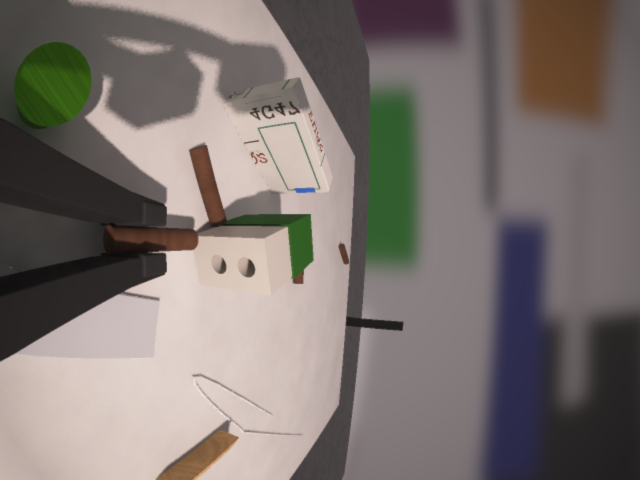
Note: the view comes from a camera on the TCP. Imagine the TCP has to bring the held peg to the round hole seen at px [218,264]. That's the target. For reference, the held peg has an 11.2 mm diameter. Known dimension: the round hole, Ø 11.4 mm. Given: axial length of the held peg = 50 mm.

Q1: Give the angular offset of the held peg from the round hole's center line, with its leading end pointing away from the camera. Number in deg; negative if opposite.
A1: 6

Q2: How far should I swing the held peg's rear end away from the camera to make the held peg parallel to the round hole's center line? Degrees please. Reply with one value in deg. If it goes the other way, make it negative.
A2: 6

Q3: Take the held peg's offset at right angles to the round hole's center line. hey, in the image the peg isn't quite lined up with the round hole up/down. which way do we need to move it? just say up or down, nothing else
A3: down

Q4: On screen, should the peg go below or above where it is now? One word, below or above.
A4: below

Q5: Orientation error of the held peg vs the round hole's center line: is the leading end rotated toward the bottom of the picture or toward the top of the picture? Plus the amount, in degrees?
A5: 14° down

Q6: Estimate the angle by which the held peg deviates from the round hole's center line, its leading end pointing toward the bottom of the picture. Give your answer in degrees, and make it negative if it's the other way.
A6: 14
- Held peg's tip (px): (191, 239)
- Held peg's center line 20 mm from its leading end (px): (162, 239)
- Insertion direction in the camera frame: [0.30, -0.26, 0.92]
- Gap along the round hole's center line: 11.9 mm
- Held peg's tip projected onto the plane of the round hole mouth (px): (205, 233)
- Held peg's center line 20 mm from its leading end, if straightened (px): (162, 250)
